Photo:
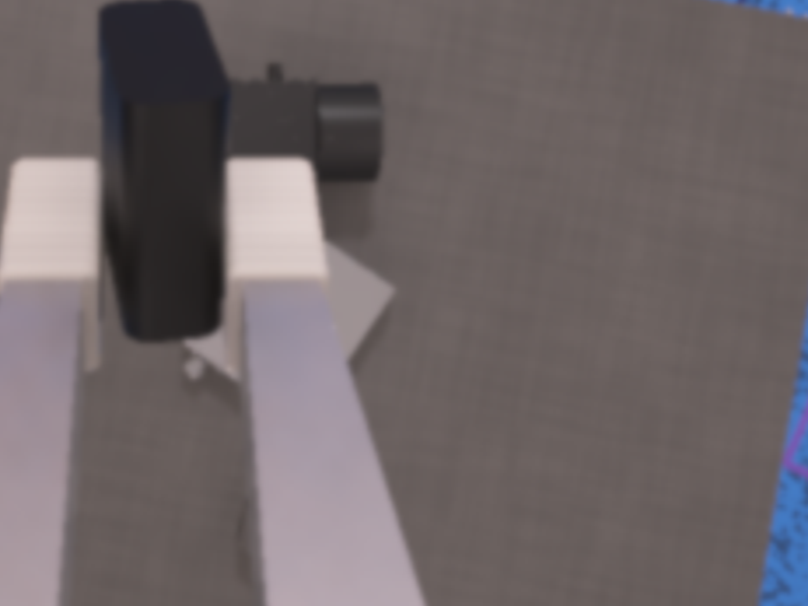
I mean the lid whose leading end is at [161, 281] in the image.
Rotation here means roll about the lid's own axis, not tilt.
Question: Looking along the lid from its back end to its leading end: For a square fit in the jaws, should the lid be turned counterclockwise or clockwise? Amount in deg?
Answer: Clockwise, 9°
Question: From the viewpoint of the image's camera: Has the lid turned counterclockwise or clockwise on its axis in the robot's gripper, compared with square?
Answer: Counterclockwise
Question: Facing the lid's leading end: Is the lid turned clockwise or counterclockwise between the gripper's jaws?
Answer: Clockwise
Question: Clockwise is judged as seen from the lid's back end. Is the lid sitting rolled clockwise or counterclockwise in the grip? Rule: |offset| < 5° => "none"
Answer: Counterclockwise
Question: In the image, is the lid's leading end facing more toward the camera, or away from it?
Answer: Away
